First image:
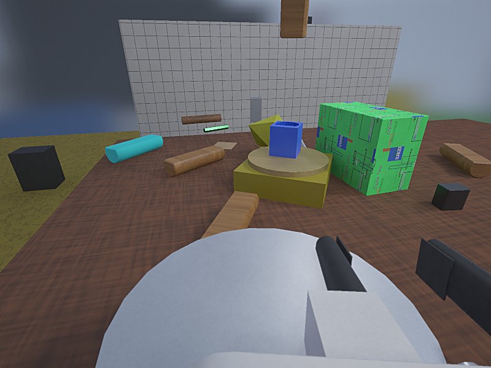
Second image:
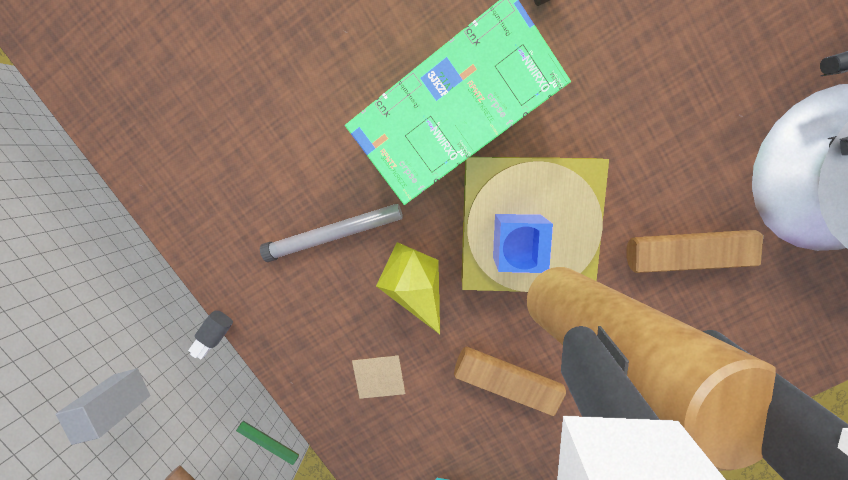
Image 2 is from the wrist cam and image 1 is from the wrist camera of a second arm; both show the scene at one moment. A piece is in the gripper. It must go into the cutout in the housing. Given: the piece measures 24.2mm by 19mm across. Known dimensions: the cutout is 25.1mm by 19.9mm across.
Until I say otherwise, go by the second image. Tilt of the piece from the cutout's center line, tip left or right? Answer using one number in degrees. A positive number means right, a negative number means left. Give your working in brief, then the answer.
Tip at (555, 297)
50 mm back along its center line: (643, 354)
If it were straight, that would be at (601, 362)
The difference has a component of 43.0 px right
At about 3.89 px/mm, that's 43.0 / 3.89 = 11.1 mm
Its rear end leans asin(11.1 / 50) = 13° that way, so its tip points left
Final answer: -13
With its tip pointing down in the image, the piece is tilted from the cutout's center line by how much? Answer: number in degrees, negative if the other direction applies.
2
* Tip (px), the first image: (292, 37)
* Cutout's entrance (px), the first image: (286, 124)
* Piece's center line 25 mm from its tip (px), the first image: (294, 4)
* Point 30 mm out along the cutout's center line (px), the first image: (288, 94)
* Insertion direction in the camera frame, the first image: [0.01, 0.91, 0.42]
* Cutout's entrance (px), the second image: (525, 248)
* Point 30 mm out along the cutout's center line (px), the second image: (535, 262)
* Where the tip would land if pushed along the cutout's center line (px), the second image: (521, 247)
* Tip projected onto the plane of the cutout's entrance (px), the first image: (287, 123)
